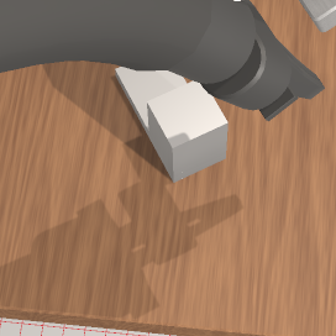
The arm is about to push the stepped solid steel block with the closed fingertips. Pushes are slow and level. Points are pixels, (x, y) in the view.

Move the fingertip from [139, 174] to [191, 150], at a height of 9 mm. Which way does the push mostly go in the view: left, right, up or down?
right

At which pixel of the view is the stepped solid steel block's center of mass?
[180, 121]

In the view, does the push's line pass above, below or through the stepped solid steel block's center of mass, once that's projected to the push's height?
Below it

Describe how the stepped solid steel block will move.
It slides, and turns counterclockwise by about 25° (seen from above).
